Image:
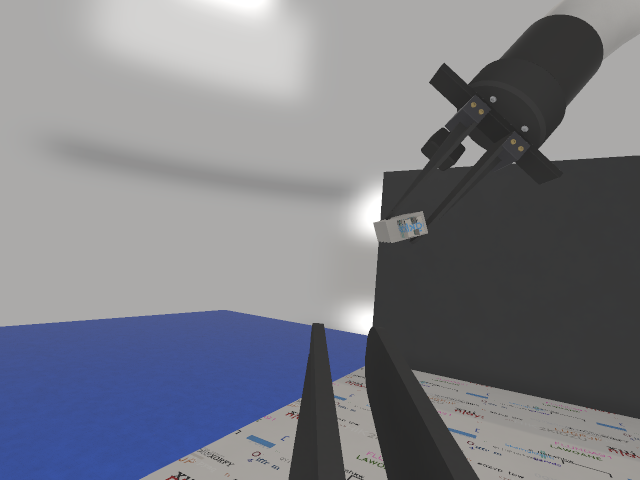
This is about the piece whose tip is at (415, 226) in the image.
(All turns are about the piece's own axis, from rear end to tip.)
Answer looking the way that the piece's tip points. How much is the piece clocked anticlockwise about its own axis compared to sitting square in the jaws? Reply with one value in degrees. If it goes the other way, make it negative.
+32
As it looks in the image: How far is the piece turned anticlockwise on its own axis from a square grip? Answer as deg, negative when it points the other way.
-32
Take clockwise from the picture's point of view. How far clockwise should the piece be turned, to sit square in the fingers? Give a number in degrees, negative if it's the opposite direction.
-32
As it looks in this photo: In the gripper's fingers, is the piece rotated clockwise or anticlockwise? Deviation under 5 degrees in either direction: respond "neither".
clockwise
